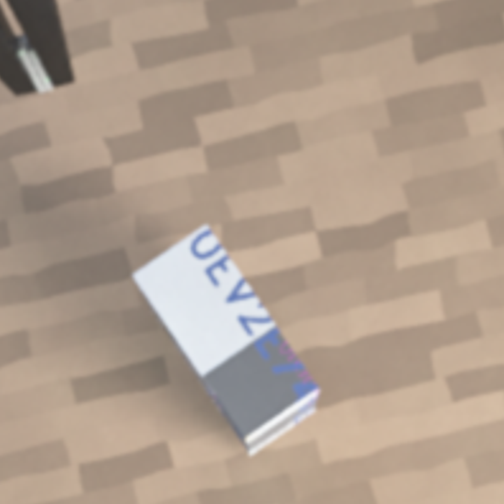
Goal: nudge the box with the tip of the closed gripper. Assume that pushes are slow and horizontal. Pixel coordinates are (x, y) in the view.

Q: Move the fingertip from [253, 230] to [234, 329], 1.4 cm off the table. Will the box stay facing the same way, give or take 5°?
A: No
